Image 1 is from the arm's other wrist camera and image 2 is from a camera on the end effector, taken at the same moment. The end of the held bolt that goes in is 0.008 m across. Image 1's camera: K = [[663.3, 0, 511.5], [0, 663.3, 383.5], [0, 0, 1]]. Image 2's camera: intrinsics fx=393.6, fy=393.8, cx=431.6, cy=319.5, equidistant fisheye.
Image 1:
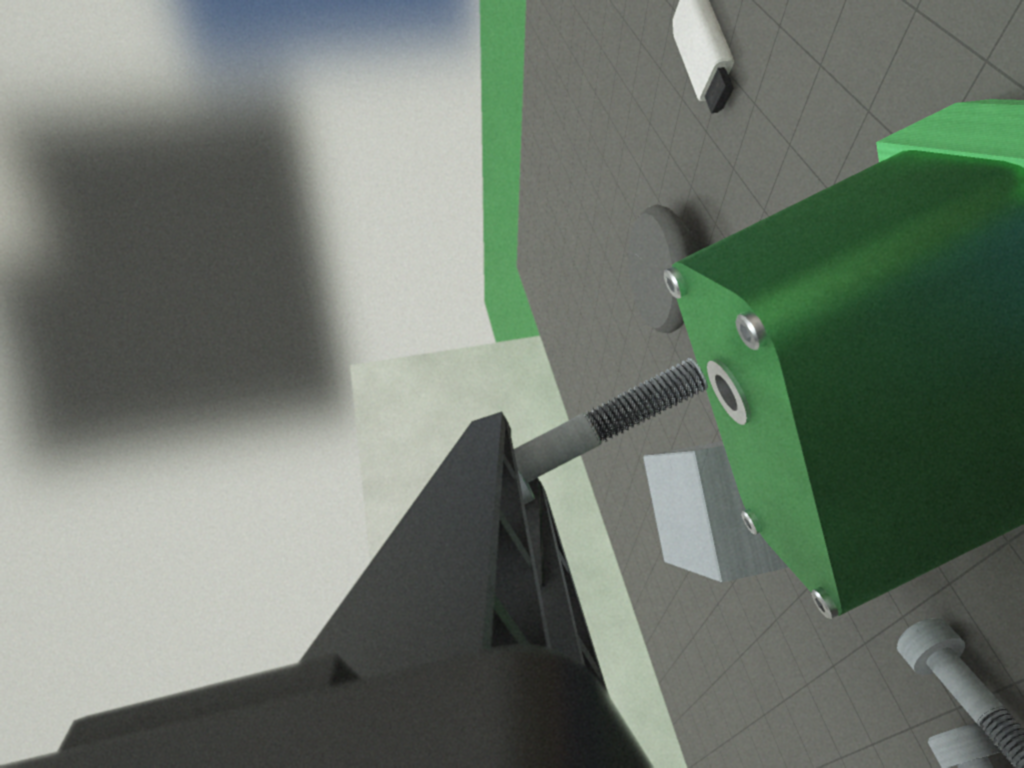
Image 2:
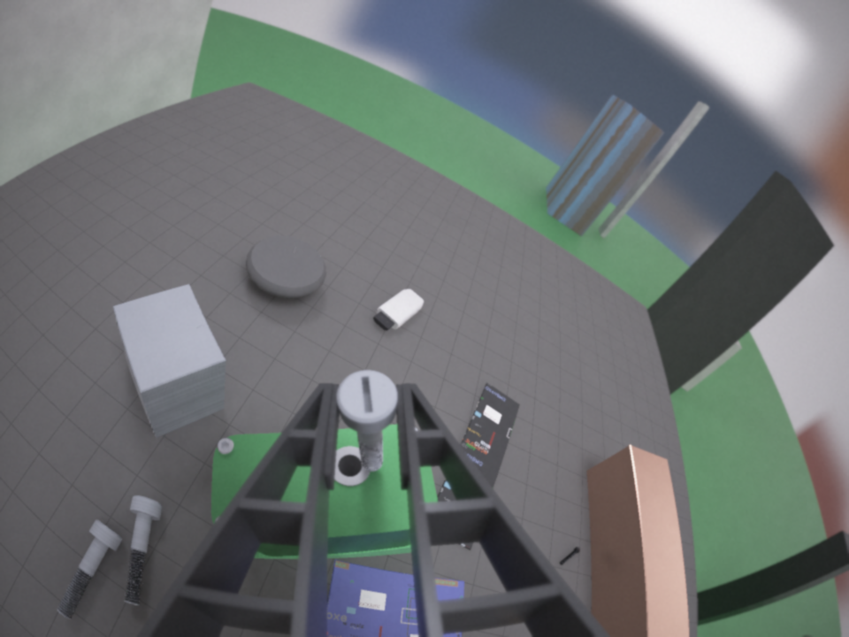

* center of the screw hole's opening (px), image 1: [726, 392]
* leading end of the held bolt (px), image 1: [698, 373]
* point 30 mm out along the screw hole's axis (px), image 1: [603, 453]
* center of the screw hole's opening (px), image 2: [350, 465]
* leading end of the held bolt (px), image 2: [372, 461]
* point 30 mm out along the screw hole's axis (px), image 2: [344, 433]
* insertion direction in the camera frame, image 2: [-0.13, 0.64, 0.76]
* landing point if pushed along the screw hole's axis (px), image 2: [372, 465]
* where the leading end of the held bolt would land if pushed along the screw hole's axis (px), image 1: [718, 363]

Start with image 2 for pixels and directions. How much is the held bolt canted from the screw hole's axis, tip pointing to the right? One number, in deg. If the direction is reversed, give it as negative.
1

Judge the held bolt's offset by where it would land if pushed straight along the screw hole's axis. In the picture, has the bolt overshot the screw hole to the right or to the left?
It has overshot to the right.

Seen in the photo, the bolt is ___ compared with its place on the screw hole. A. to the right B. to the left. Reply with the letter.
A

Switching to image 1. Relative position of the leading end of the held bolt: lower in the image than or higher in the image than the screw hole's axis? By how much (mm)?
6.3 mm higher

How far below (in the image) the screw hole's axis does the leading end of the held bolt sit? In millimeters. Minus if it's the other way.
-6.3
